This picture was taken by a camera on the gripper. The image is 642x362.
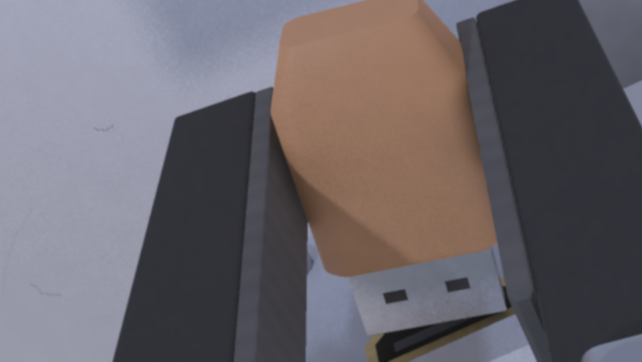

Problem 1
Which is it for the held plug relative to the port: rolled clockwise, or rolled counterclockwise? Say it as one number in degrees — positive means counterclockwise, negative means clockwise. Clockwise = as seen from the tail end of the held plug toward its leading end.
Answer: -8.1

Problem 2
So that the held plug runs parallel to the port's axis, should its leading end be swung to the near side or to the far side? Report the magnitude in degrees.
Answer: 0.7° to the far side

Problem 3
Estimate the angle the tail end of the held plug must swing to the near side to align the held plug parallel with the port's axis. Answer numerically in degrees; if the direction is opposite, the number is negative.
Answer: 0.7

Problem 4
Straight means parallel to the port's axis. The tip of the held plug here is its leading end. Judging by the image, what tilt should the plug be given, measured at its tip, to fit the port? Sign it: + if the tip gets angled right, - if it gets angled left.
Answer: 10.8°

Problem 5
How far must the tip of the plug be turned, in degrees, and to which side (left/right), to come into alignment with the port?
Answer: 10.8 degrees, right

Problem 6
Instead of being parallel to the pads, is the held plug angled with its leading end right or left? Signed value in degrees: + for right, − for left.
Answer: -6.1

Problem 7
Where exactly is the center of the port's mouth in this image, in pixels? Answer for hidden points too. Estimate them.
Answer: (441, 320)

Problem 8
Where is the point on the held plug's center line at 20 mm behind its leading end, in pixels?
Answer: (385, 141)

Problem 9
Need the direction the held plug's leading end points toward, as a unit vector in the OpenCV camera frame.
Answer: [0.29, 0.87, 0.41]

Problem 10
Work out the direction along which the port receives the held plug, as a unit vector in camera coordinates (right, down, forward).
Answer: [0.45, 0.78, 0.42]

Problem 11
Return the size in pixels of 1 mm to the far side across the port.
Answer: 6.4

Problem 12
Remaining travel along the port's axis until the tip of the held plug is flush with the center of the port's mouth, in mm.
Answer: 1 mm

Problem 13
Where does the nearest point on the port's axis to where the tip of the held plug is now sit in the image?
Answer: (435, 310)

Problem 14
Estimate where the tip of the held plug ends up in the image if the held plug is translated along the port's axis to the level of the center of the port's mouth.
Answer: (441, 320)
